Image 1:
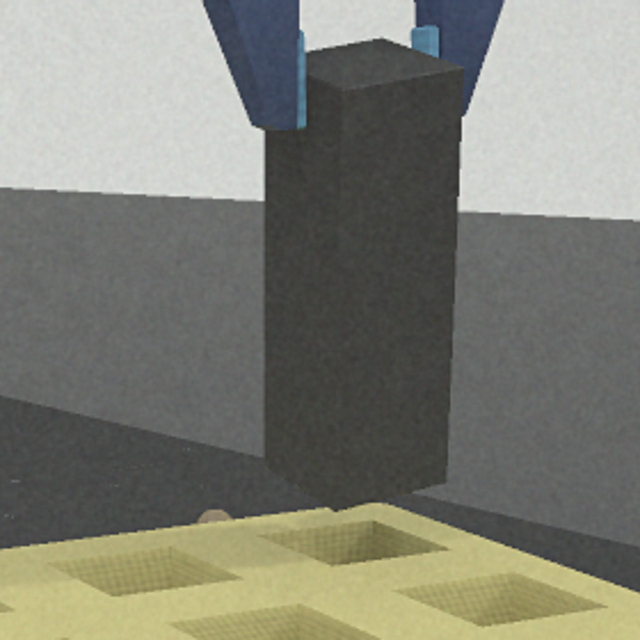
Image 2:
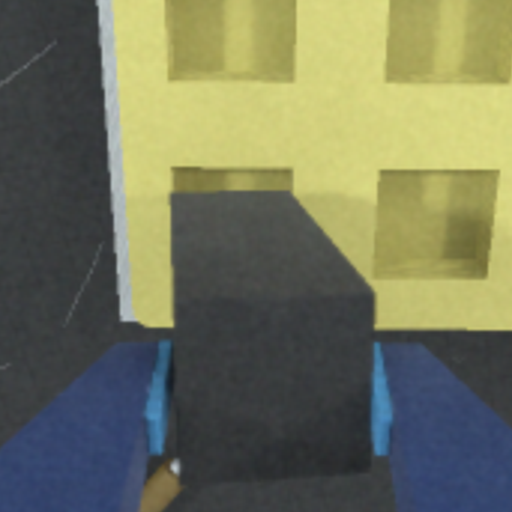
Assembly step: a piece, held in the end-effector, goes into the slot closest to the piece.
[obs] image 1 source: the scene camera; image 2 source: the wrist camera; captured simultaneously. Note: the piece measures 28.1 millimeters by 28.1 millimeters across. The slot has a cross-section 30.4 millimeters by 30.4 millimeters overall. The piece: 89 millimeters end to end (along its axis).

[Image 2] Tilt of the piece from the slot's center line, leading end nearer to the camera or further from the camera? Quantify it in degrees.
Further, 10°

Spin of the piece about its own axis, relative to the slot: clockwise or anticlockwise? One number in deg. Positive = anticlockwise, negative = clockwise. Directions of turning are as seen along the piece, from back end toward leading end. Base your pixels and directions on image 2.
0
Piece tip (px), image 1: (354, 475)
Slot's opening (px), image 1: (353, 542)
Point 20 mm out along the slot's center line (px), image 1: (356, 451)
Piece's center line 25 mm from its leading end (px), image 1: (356, 366)
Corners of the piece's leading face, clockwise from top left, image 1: (266, 467), (372, 440), (443, 483), (334, 512)
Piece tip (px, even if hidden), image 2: (230, 248)
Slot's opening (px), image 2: (232, 224)
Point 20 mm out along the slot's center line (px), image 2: (229, 254)
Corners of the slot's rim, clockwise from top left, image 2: (171, 167), (293, 168), (291, 278), (175, 277)
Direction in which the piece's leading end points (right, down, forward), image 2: [-0.13, -0.25, 0.96]
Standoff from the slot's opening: 15 mm
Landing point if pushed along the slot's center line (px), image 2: (232, 226)
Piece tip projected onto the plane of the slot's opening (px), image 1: (351, 541)
